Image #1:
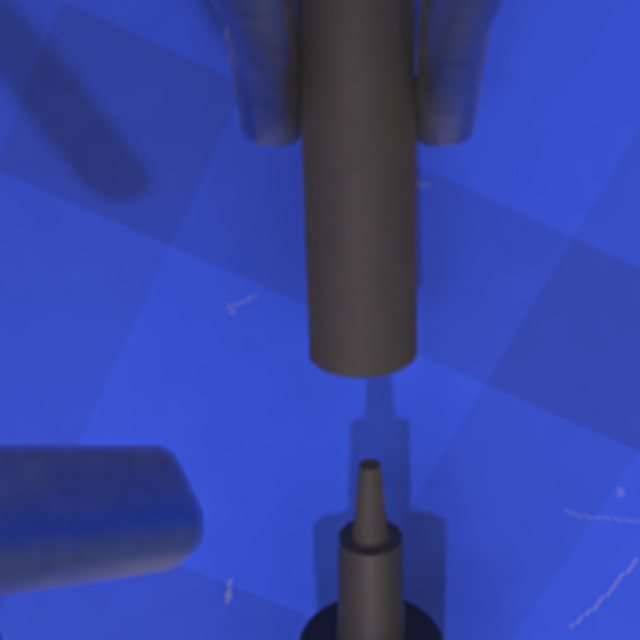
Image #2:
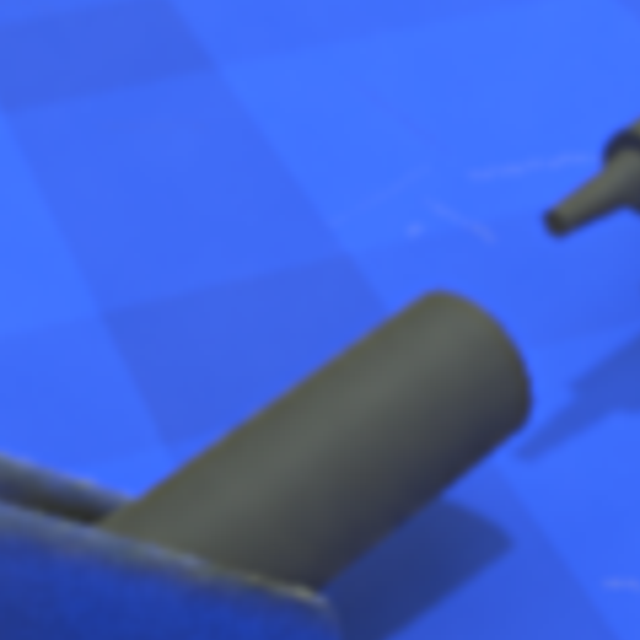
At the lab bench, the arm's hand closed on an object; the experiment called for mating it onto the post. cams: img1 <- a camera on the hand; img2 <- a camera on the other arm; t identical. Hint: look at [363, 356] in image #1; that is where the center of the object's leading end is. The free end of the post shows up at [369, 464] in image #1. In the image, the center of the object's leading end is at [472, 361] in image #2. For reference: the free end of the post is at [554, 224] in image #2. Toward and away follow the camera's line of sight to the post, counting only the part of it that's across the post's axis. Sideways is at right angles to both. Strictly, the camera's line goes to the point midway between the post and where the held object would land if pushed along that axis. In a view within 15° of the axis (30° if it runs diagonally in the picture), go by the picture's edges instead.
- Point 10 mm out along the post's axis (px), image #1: [368, 368]
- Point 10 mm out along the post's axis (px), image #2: [439, 292]
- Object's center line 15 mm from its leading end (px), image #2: [290, 498]
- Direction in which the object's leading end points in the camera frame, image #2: [0.63, -0.41, 0.66]
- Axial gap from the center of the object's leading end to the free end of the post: 8.3 mm
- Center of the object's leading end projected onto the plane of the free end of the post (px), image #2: [565, 302]
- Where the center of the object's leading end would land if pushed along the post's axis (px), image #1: [363, 433]
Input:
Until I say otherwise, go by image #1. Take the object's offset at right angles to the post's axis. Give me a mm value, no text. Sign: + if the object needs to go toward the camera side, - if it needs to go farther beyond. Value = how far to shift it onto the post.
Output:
5.3
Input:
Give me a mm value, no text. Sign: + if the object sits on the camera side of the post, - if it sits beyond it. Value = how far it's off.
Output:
-5.3
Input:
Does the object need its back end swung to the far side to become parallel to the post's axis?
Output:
No
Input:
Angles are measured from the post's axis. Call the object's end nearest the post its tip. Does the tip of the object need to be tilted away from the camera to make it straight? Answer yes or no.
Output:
yes
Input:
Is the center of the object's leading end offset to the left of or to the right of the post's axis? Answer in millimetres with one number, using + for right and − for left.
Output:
-0.5
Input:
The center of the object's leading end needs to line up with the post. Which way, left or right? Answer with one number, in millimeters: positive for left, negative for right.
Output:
-0.5
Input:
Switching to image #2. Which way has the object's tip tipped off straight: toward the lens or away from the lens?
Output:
Toward the lens, by 2.4°.
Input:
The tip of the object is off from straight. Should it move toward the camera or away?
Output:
away
